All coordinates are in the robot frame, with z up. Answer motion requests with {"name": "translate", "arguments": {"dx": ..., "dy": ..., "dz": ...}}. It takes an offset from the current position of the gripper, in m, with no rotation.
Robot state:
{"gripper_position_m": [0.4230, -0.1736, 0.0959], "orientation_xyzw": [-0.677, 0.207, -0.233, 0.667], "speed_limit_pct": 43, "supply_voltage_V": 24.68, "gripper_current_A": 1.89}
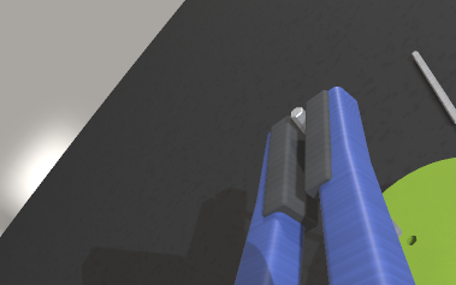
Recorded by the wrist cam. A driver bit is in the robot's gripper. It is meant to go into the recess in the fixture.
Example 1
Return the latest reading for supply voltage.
24.68 V

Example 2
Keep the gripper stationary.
{"name": "translate", "arguments": {"dx": 0.0000, "dy": 0.0000, "dz": 0.0000}}
